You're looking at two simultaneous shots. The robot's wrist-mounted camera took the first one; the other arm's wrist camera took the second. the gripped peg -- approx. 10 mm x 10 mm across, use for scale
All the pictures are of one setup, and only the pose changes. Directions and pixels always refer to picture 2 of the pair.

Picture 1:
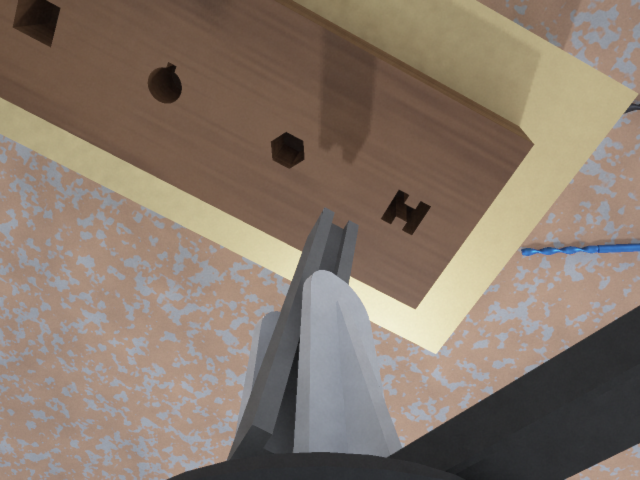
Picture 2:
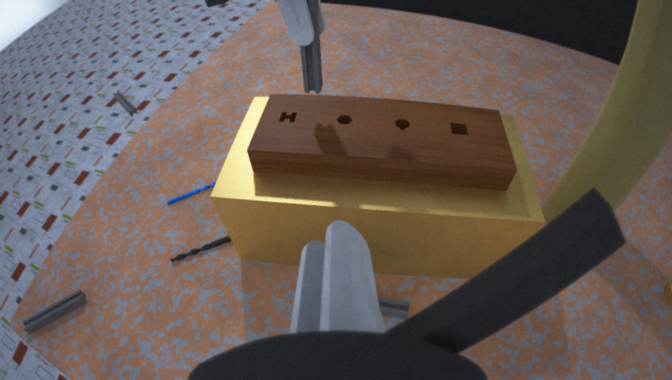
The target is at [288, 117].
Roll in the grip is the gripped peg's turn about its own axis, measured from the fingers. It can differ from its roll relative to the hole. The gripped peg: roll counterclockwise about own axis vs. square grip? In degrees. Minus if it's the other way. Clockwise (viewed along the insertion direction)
16
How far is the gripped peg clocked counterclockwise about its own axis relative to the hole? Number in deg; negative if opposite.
-1

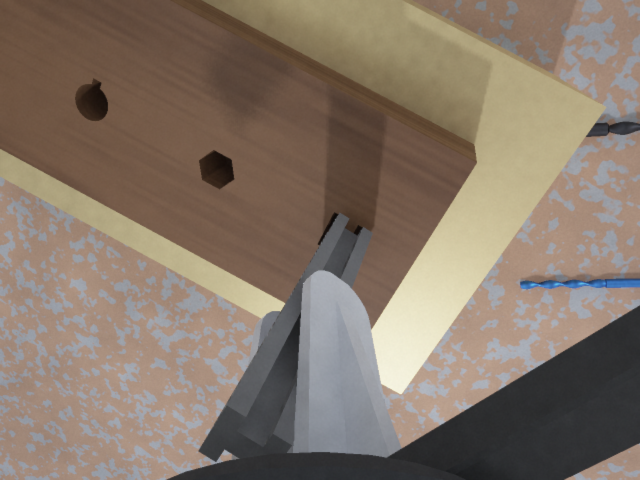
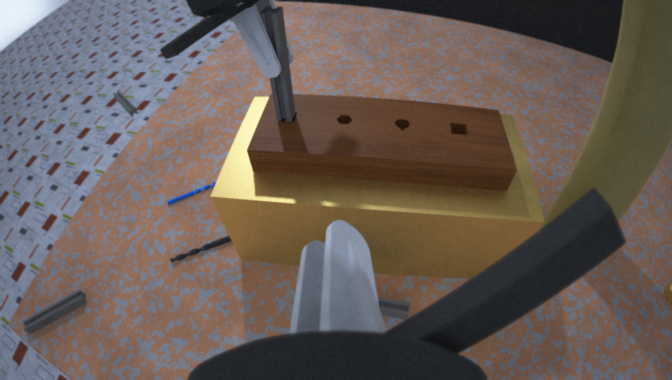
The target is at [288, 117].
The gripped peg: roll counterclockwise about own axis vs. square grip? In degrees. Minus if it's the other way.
15
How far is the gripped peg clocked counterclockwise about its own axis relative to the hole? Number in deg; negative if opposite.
-4

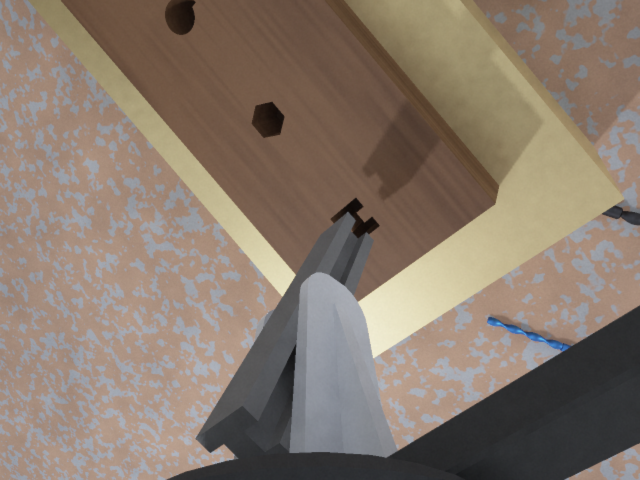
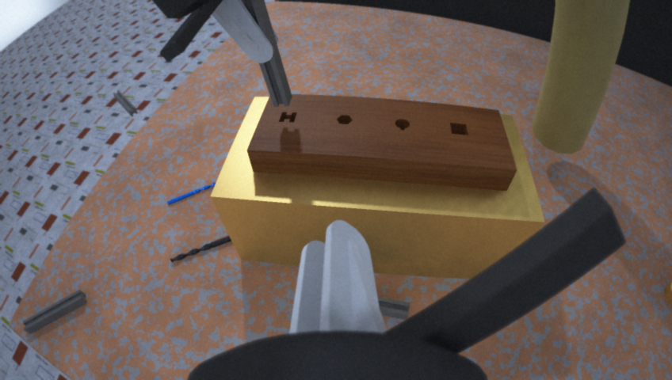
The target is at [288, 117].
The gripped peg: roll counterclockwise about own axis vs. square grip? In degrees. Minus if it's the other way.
-2
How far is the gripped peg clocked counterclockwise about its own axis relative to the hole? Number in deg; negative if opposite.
0
